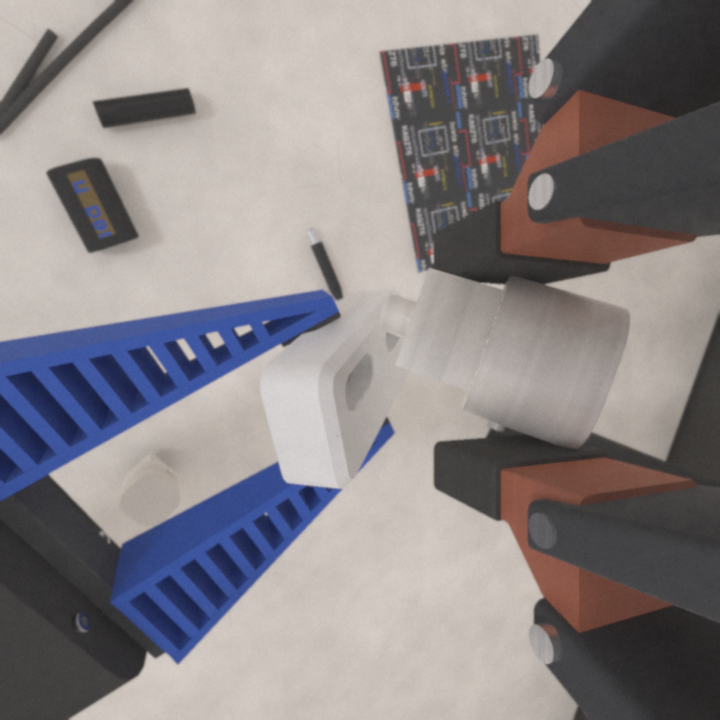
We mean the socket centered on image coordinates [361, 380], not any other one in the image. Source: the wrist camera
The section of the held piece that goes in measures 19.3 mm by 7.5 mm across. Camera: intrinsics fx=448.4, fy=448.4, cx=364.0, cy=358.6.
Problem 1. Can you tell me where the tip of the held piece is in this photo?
[389, 314]
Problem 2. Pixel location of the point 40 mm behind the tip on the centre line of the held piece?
[574, 374]
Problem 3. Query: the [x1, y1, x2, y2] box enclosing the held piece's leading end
[379, 294, 398, 332]
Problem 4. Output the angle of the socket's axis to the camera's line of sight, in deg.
70 deg
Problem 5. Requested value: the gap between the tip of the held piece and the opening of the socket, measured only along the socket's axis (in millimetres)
9.5 mm
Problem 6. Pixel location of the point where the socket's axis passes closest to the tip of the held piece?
[398, 381]
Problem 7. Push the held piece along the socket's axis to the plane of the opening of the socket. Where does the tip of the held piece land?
[349, 316]
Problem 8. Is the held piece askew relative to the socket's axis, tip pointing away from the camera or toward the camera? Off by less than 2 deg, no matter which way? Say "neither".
toward
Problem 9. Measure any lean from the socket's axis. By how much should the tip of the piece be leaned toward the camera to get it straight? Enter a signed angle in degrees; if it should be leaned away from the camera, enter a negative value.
-7°
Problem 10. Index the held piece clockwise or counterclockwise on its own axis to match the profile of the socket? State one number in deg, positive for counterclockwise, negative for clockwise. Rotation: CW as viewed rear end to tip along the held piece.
28
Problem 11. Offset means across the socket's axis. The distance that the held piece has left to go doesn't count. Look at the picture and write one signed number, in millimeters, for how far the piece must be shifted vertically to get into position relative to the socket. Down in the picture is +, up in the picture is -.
+15.2 mm
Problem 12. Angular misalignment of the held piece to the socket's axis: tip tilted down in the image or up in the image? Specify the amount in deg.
up, 19 deg
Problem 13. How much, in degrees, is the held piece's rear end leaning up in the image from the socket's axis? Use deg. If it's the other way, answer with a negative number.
-19
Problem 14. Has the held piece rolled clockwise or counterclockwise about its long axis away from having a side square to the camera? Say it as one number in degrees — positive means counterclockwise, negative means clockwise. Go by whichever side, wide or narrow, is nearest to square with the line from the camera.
-4
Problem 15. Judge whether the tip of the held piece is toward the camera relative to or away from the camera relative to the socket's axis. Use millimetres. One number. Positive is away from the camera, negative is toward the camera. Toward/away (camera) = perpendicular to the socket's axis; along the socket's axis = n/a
-7.1
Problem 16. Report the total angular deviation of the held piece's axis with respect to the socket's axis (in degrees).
20 deg
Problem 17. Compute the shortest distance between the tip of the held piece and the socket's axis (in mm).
16.8 mm
